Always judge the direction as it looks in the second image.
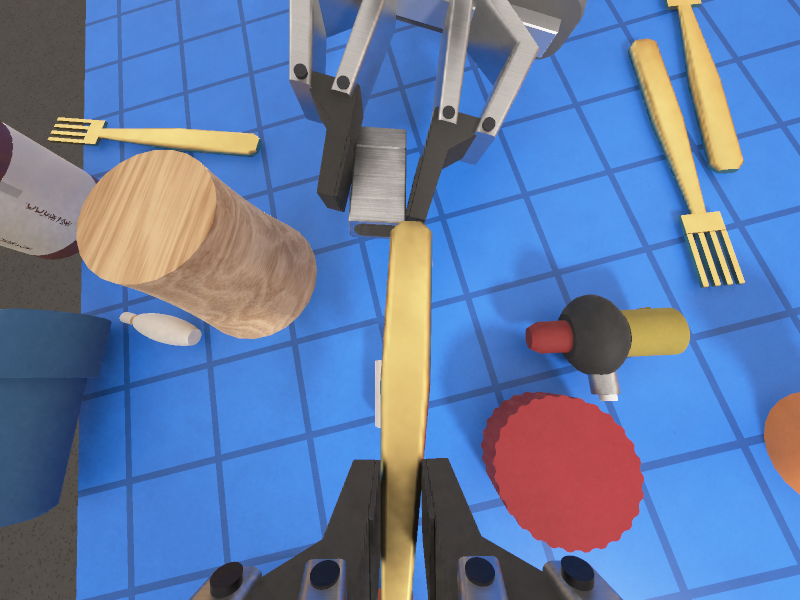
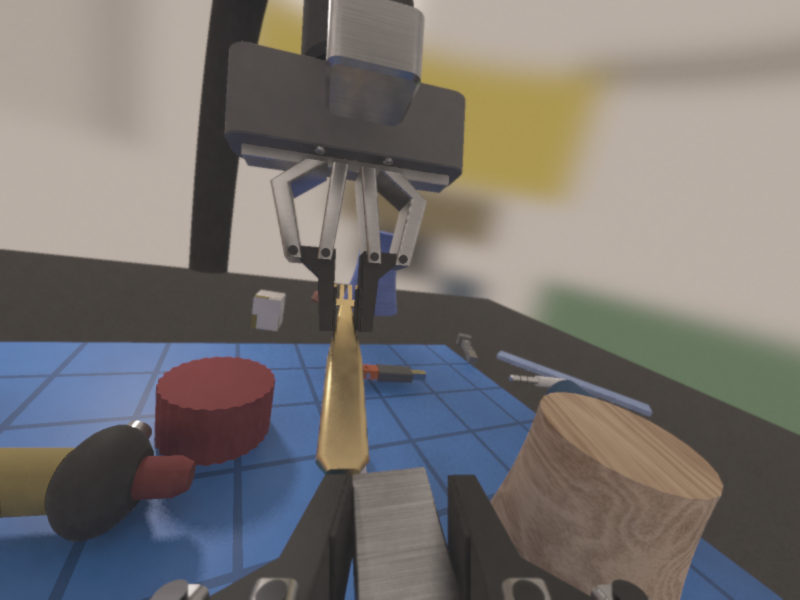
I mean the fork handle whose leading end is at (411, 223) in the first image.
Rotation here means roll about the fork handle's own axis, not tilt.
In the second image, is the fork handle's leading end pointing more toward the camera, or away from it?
toward
